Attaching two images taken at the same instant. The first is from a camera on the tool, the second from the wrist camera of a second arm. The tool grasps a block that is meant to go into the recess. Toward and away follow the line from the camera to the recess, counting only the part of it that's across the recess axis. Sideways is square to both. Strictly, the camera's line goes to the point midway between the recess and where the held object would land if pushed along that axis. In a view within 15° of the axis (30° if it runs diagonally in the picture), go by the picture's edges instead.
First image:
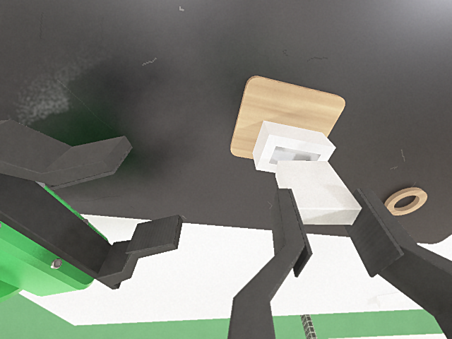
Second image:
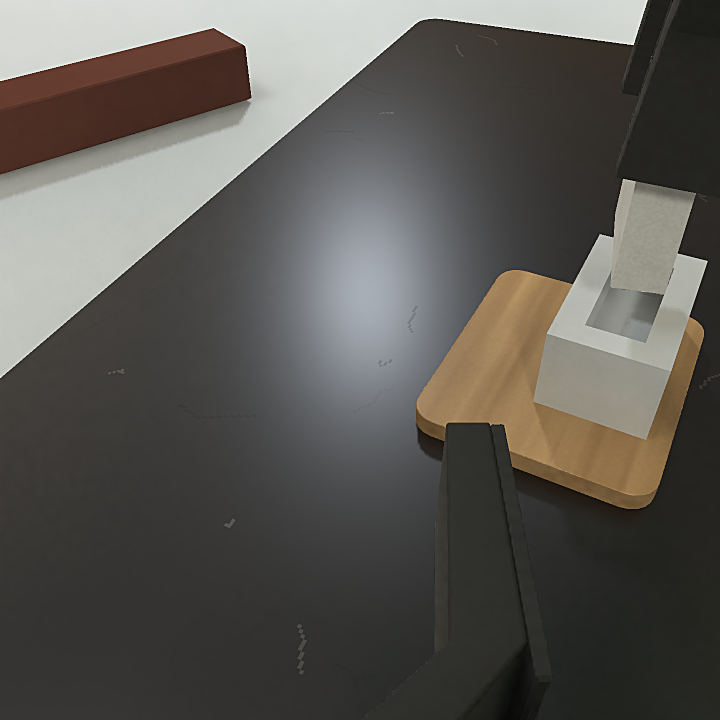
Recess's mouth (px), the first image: (294, 158)
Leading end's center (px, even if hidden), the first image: (300, 167)
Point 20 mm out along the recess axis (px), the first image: (305, 179)
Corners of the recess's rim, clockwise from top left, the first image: (275, 145), (321, 154), (311, 170), (268, 163)
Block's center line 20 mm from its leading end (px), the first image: (311, 191)
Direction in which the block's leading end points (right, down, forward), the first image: [0.01, -0.59, 0.81]
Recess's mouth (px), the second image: (631, 295)
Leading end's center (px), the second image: (637, 253)
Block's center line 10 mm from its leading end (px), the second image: (648, 212)
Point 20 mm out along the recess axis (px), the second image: (654, 216)
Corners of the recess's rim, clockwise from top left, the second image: (619, 253), (674, 268), (645, 343), (584, 325)
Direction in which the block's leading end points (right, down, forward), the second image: [0.04, 0.72, 0.70]
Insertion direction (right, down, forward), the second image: [0.02, 0.74, 0.68]
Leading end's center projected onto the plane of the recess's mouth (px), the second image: (625, 295)
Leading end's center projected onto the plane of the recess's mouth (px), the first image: (294, 157)
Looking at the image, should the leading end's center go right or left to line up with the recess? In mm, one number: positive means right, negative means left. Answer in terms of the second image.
1
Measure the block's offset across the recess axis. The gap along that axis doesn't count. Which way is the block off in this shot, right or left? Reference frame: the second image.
It's off to the left.
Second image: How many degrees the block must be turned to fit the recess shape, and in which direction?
12.4° clockwise
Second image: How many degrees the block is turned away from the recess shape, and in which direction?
12.4° counterclockwise
